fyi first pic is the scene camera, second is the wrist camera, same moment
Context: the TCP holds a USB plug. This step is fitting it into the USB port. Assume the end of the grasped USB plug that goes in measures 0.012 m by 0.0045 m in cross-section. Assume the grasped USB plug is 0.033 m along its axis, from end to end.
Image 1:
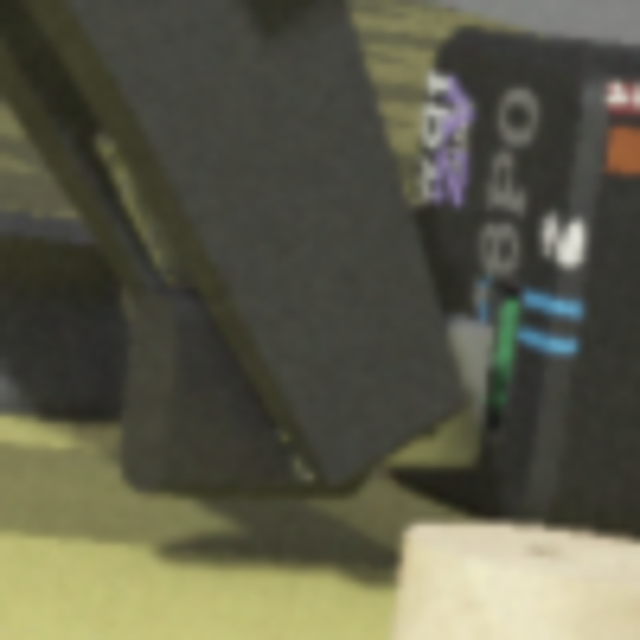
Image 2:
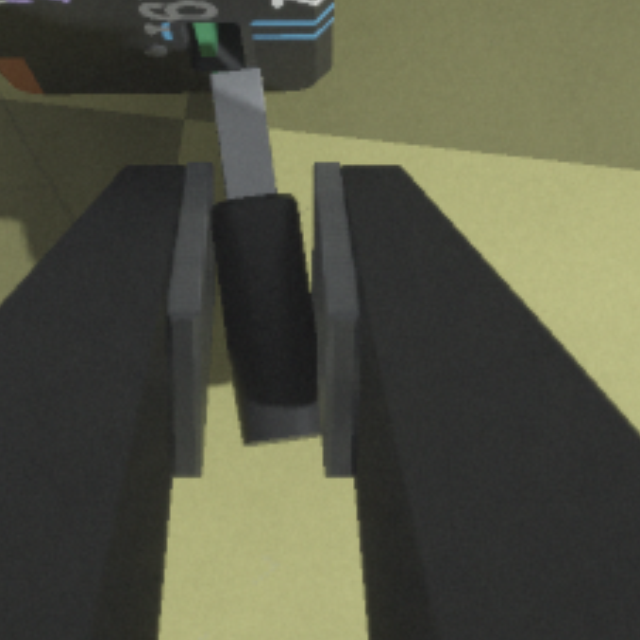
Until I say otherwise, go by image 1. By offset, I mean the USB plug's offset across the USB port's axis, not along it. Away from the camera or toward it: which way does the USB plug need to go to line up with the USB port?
away
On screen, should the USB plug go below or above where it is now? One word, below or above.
above
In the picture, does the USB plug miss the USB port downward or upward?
It misses downward in the picture.
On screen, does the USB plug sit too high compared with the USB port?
No
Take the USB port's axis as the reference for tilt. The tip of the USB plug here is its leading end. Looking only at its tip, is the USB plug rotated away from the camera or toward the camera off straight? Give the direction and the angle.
Away from the camera, 7°
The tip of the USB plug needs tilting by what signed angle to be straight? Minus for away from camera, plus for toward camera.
+7°
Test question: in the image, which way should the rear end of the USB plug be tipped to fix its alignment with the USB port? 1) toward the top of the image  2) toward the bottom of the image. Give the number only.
1
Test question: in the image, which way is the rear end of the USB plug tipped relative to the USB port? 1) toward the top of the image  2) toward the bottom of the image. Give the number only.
2
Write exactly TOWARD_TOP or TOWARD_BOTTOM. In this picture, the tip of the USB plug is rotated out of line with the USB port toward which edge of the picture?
TOWARD_TOP
